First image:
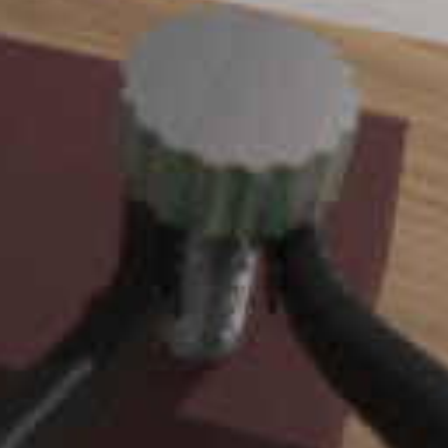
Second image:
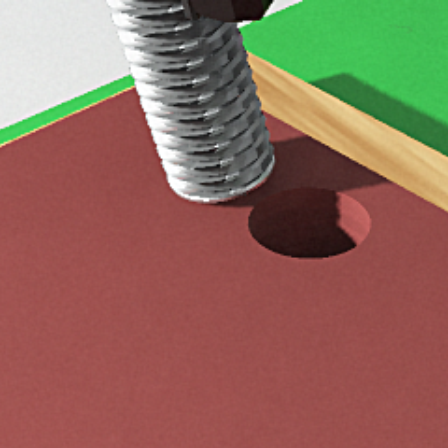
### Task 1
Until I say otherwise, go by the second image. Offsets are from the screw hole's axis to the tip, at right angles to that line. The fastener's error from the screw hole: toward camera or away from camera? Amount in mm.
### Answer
Away from camera, 8 mm.
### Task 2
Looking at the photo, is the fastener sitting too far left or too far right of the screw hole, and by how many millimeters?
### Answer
Too far left, 9 mm
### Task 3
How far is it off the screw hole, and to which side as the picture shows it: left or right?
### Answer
9 mm to the left
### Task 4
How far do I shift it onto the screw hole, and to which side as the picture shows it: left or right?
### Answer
9 mm to the right
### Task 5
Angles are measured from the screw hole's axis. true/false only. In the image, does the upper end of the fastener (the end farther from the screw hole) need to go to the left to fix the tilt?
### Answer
false
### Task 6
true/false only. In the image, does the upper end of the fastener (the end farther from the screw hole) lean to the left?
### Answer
true
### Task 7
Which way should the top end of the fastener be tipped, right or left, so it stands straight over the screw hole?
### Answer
It should be tipped right.
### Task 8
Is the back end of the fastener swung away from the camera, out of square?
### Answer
No
